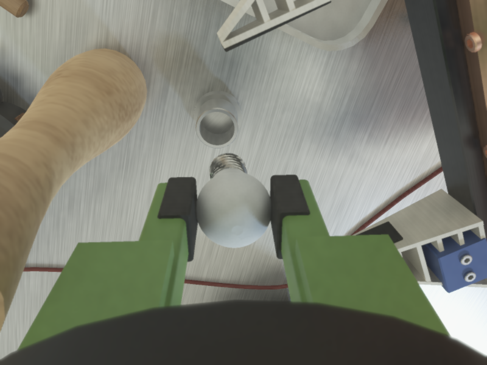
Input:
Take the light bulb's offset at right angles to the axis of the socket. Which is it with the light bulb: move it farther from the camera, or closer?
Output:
Move it closer to the camera, 5 mm.
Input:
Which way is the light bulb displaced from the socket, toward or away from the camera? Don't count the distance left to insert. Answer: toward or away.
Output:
away
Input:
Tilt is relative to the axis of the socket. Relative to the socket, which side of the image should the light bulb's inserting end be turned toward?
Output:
Right
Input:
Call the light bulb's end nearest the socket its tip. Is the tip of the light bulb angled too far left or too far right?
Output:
Too far left
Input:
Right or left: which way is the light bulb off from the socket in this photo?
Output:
It's off to the right.
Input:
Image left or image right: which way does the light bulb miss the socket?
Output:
Image right
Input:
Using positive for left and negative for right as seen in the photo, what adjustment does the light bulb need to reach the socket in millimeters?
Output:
+5 mm
